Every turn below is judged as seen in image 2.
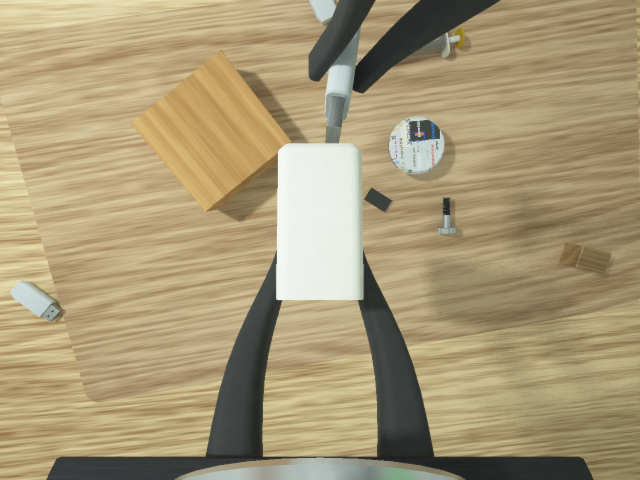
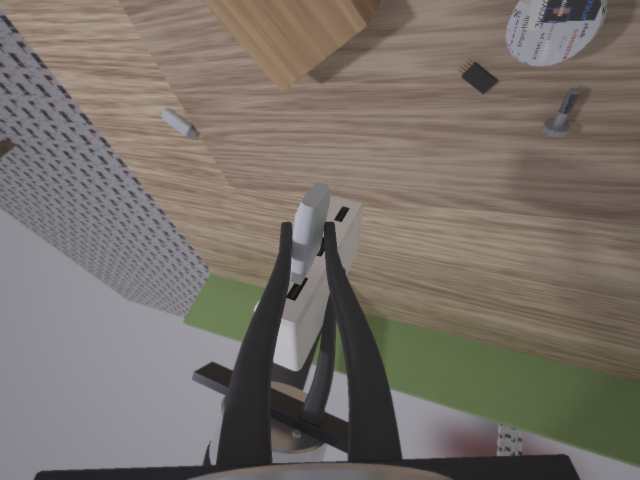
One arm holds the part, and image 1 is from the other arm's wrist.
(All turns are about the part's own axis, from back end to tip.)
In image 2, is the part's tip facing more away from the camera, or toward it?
Away
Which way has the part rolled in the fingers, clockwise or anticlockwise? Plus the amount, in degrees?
24 degrees clockwise
